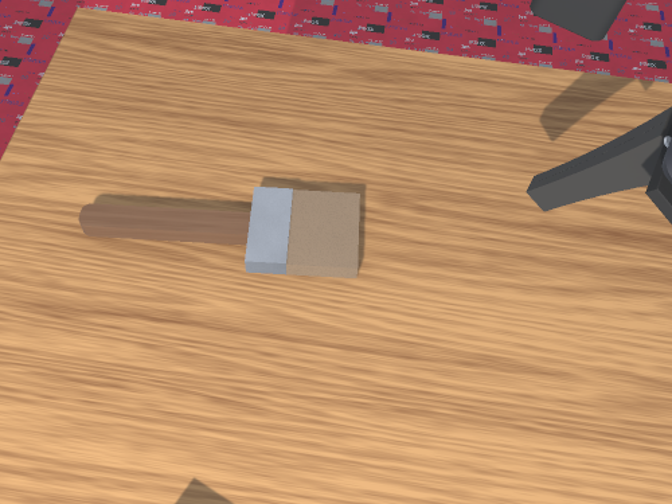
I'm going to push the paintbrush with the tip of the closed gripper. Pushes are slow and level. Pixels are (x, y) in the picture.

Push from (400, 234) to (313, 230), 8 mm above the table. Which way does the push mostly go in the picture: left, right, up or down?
left

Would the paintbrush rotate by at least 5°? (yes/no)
no
